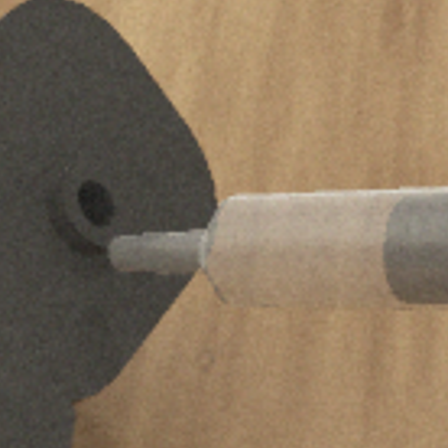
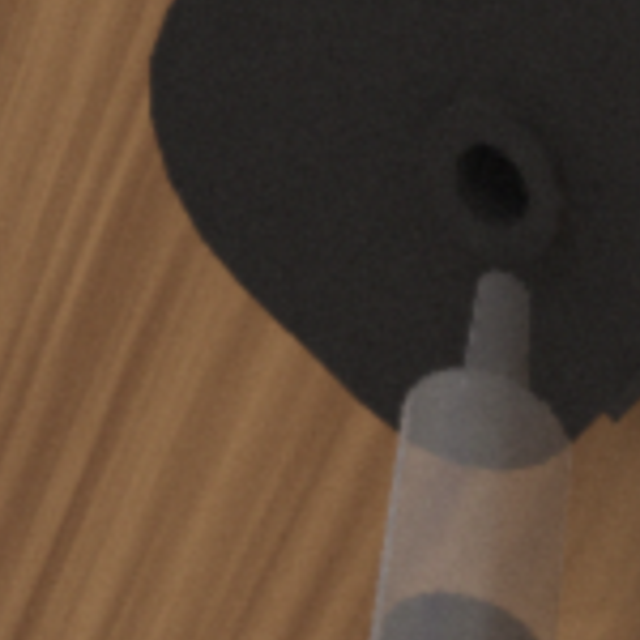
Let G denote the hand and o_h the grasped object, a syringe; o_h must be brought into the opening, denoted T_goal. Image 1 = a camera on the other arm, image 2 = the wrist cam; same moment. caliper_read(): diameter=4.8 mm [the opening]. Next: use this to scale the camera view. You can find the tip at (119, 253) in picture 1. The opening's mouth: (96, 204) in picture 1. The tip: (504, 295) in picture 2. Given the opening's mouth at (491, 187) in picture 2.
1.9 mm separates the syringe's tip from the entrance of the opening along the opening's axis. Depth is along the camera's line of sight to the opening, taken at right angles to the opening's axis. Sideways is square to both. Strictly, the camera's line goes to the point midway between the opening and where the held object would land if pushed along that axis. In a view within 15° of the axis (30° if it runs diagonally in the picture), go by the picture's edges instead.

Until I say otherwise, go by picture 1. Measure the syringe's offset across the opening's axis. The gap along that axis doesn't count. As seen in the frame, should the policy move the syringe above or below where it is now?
Above
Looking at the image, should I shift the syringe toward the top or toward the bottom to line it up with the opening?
Shift it toward the top of the image.
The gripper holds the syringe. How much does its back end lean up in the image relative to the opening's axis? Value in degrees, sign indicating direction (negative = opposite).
-21
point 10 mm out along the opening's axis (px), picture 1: (164, 164)
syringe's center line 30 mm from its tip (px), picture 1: (390, 250)
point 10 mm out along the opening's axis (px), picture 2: (435, 232)
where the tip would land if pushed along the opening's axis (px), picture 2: (514, 286)
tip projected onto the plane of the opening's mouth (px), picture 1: (106, 260)
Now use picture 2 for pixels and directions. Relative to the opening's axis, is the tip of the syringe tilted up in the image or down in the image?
up
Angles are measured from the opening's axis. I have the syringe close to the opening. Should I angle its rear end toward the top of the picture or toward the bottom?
Top
